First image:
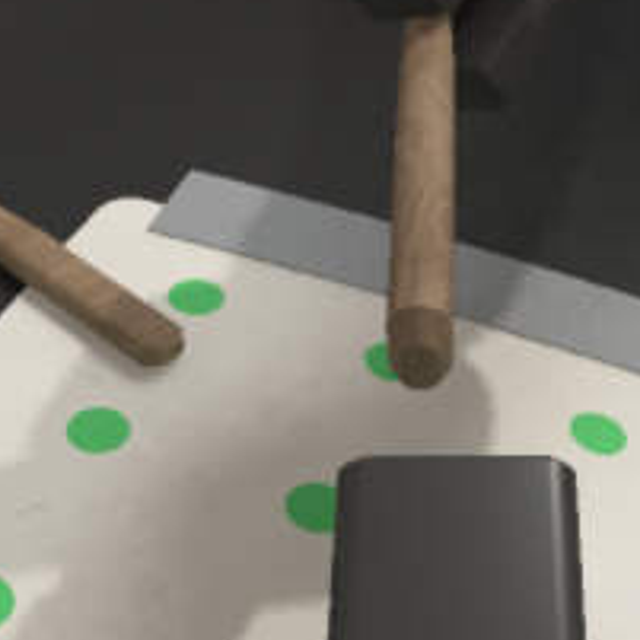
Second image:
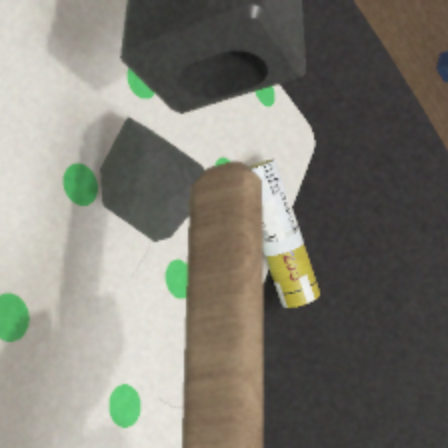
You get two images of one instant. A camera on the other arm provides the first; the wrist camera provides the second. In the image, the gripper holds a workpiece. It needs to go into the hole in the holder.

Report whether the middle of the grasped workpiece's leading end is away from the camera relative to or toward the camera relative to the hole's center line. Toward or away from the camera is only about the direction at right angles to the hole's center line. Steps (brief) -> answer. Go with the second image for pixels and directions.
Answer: The second image: leading end at (225, 170), hole at (223, 75)
The first image: leading end at (419, 368), hole at (432, 528)
Let g be the gap along the axis, d the offset away from the second image's camera, and s the offset to the right in the second image
s ≈ 0.9 mm
In the second image it looks 20.3 mm out along the axis: 0.76 g + 0.65 d = 20.3
In the first image it looks 21.1 mm out along the axis: 0.84 g - 0.27 d + 0.47 s = 21.1
Solving: g = 25.2 mm, d = 1.8 mm
So: Away
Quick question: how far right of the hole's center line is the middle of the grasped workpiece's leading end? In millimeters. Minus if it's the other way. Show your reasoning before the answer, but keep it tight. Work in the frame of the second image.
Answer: Leading end at (225, 170), hole at (223, 75)
Gap along the axis ≈ 25.1 mm
Pushed straight in, it lands at (227, 80)
Its miss has a component of 4.1 px right
Scale that way ≈ 4.49 px/mm
Offset = 4.1 / 4.49 = 0.9 mm
So: 0.9
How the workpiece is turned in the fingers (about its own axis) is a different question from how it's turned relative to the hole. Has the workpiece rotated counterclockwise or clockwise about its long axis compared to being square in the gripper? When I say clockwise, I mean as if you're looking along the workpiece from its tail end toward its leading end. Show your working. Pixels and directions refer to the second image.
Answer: Across its leading end, its midline runs from (206, 175) to (245, 165)
Square in the fingers, that would run from (203, 170) to (248, 170)
So it's rolled about 28° counterclockwise
So: Counterclockwise
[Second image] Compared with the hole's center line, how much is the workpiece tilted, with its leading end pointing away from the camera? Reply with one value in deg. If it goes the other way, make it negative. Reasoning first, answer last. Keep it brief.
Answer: Leading end at (225, 170)
50 mm back along its center line: (222, 398)
If it were straight, that would be at (222, 398)
The difference has a component of 0.0 px toward the camera
At about 1.5 px/mm, that's 0.0 / 1.5 = 0.0 mm
Its tail end leans asin(0.0 / 50) = 0° that way
So: 0
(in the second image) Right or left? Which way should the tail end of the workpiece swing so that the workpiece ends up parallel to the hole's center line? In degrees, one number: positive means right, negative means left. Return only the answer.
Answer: 0
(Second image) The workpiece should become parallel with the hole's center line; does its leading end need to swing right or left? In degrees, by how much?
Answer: 0°
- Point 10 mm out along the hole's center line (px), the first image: (433, 460)
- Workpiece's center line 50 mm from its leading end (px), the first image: (425, 130)
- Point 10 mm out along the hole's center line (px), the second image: (222, 109)
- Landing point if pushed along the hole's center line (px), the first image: (415, 528)
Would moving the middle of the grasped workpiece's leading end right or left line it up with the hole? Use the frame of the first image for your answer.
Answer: Right
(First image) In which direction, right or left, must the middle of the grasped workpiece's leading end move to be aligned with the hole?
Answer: Right
